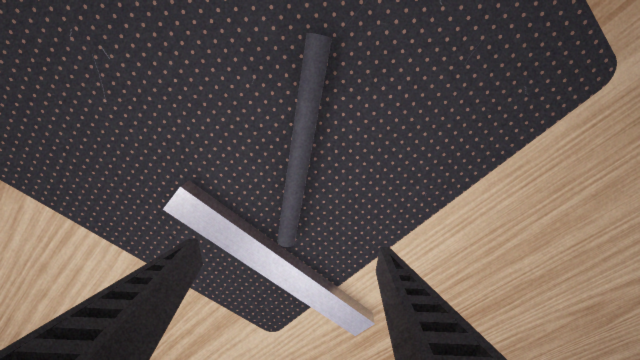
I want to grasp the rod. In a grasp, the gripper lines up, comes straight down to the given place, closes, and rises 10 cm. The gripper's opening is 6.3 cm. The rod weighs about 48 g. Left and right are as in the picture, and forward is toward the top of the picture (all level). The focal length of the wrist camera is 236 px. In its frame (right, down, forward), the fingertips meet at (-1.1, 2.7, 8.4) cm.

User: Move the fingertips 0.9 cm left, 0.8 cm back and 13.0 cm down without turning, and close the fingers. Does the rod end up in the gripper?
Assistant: No

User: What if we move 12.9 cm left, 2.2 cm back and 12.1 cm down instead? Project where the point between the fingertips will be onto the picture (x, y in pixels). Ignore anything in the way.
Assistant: (161, 176)
